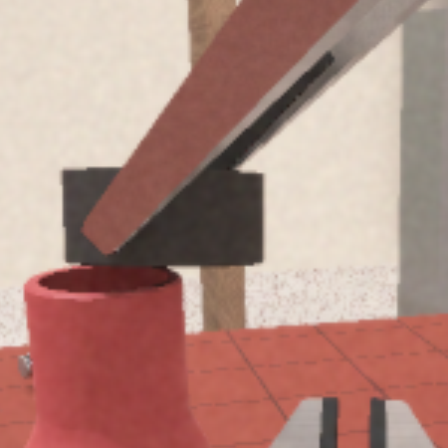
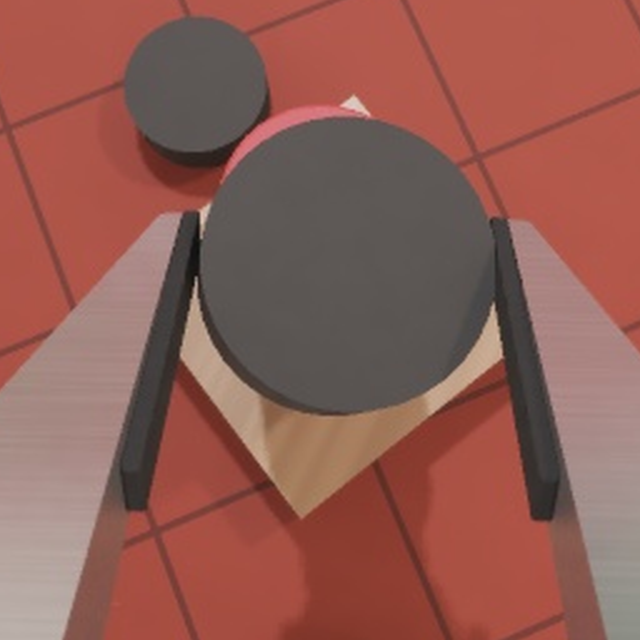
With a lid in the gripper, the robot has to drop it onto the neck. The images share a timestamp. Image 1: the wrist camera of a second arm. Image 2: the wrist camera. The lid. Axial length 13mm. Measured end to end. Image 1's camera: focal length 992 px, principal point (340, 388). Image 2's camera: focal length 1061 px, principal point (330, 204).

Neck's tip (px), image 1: (103, 278)
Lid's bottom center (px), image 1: (165, 262)
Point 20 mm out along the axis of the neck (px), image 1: (92, 138)
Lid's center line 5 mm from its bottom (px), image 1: (165, 228)
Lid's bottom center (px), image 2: (331, 280)
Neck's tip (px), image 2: (321, 201)
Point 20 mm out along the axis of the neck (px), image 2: (317, 153)
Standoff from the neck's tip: 2.3 mm
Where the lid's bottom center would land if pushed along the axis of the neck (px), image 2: (331, 283)
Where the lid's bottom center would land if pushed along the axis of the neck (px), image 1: (166, 278)
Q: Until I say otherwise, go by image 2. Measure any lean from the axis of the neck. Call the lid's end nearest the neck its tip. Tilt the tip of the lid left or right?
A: Right
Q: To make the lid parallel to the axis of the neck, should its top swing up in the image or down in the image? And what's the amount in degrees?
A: 0°
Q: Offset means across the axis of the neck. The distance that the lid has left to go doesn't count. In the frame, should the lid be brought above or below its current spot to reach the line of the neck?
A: Above
